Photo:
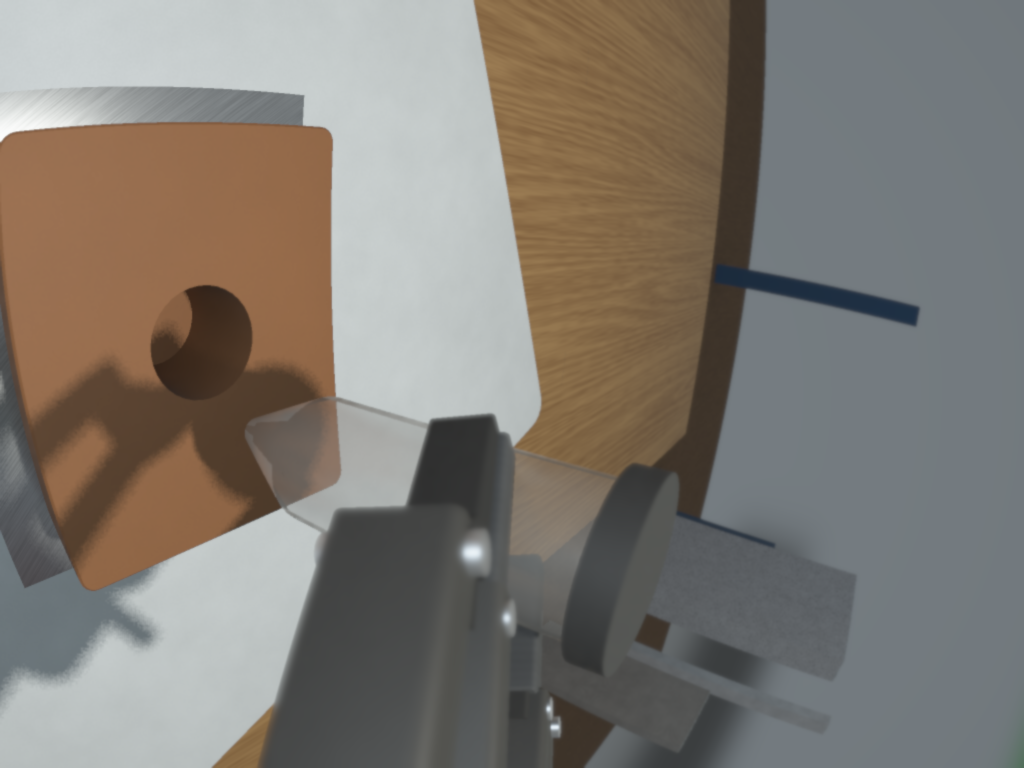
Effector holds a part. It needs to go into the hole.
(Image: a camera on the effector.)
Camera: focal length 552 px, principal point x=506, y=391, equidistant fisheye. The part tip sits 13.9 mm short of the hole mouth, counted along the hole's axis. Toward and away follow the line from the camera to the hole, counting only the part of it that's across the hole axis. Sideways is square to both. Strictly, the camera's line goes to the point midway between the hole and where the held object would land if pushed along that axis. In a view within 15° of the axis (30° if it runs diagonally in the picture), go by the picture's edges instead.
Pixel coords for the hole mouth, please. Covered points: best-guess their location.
x=203, y=343
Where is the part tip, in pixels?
x=256, y=431
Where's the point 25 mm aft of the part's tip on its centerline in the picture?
x=320, y=459
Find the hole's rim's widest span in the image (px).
117
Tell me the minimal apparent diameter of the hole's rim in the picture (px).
99
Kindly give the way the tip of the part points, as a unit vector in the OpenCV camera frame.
[-0.86, -0.20, 0.47]
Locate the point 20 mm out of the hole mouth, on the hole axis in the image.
x=238, y=358
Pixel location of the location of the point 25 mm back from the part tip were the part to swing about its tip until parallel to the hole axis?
x=312, y=464
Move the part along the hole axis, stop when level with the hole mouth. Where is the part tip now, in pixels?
x=231, y=416
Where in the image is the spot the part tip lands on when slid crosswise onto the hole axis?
x=226, y=353
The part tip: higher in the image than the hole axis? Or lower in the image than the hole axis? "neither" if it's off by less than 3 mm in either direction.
Lower
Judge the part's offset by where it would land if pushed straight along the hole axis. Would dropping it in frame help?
No
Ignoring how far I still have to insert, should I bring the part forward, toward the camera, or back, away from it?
I should bring it forward.
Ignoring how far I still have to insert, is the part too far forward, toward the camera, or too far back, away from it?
It's too far back.
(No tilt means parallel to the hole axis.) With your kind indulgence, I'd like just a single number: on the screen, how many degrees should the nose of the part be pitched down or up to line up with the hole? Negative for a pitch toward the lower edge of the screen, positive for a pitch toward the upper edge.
+4.3°
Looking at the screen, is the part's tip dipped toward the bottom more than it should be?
Yes
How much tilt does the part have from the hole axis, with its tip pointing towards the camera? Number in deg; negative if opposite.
3.7
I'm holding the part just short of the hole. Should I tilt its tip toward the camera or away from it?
Away from the camera.
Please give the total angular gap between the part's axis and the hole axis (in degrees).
5.7
